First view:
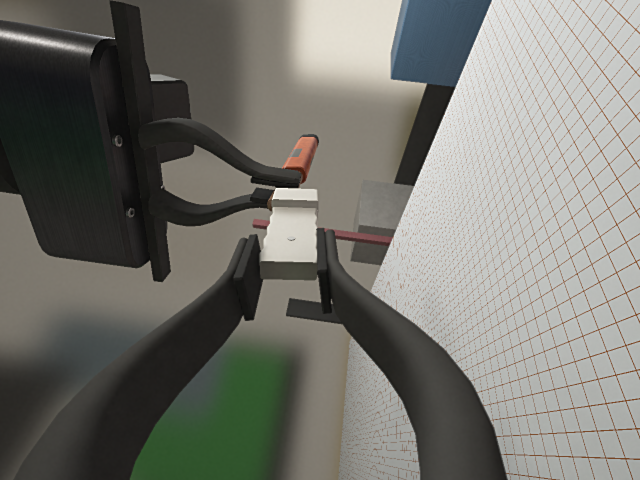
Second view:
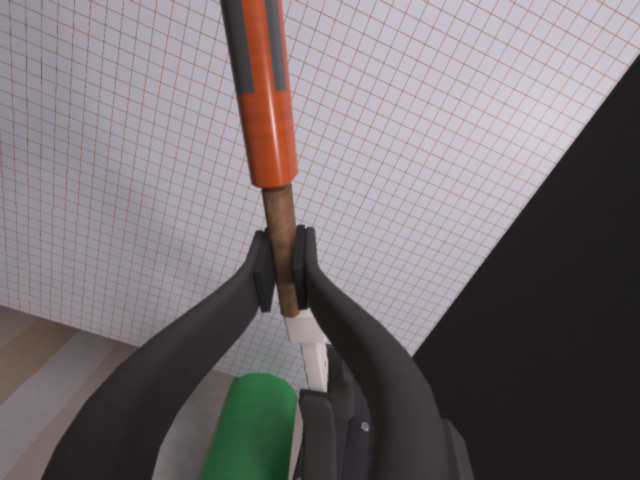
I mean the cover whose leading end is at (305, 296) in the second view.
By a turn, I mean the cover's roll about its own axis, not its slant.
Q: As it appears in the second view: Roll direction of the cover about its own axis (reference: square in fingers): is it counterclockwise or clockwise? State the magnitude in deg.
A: counterclockwise, 8.2°
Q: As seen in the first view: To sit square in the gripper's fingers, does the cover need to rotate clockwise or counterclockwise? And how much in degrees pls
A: counterclockwise, 8.2°
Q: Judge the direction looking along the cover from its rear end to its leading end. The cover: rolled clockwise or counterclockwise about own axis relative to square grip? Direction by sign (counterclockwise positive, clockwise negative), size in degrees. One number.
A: -8.2
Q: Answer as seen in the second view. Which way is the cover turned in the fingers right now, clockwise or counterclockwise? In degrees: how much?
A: counterclockwise, 8.2°
